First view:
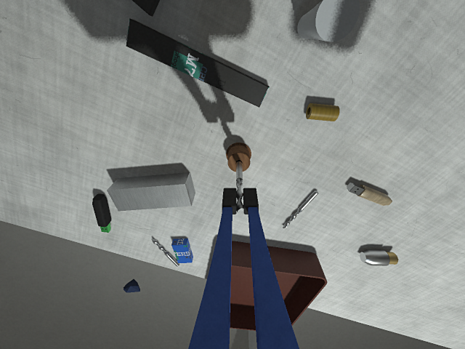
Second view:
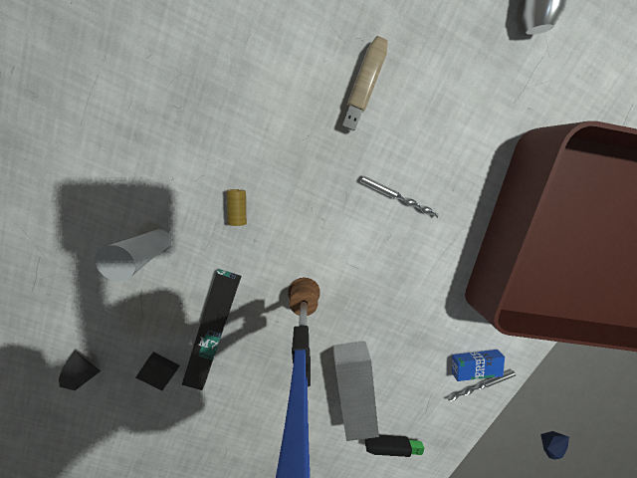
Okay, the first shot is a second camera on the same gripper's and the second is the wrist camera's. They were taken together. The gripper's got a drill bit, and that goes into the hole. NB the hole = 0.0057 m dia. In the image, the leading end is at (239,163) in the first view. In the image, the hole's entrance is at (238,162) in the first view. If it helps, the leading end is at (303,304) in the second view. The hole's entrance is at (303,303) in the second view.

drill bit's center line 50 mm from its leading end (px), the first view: (240,201)
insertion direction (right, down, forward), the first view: [0.02, -0.53, 0.85]
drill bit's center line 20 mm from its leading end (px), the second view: (302,321)
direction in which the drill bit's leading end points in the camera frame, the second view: [-0.03, -0.28, 0.96]
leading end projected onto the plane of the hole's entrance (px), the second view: (303,303)
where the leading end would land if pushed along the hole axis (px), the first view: (239,162)
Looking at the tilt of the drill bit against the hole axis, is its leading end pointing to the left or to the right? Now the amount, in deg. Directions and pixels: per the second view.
0°
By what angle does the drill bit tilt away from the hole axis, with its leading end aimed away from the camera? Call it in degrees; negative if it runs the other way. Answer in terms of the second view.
0
